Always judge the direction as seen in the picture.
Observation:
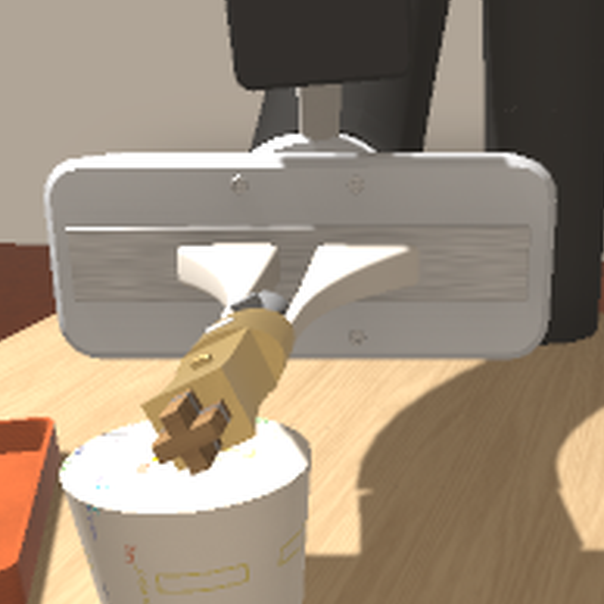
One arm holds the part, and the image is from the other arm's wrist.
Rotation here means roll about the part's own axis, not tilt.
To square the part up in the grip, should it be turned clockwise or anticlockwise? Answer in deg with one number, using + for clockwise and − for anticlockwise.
25
